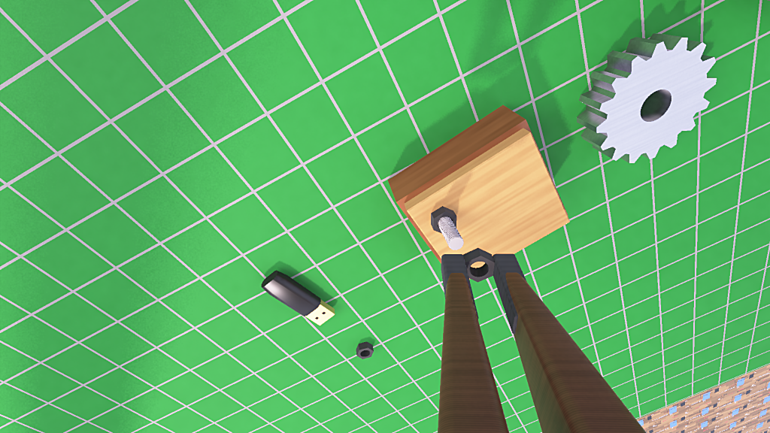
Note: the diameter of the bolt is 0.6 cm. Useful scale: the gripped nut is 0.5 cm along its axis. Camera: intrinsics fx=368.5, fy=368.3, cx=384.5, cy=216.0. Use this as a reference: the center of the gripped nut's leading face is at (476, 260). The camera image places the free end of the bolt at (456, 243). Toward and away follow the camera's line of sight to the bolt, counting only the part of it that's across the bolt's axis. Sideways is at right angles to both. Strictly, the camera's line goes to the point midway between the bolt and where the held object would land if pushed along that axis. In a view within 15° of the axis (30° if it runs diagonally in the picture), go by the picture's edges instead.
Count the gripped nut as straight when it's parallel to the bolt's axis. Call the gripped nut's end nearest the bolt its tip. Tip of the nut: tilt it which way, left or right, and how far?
9° to the left

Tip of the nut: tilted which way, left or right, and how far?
9° to the right

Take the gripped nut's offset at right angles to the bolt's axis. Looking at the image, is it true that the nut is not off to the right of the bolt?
No

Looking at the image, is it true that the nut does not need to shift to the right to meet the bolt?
Yes
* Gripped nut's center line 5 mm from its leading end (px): (479, 269)
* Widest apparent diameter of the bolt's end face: 15 px
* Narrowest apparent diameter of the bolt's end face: 12 px
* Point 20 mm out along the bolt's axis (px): (474, 276)

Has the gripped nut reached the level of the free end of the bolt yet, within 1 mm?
No
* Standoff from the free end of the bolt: 11 mm
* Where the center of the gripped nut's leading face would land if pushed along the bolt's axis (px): (466, 242)
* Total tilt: 10°
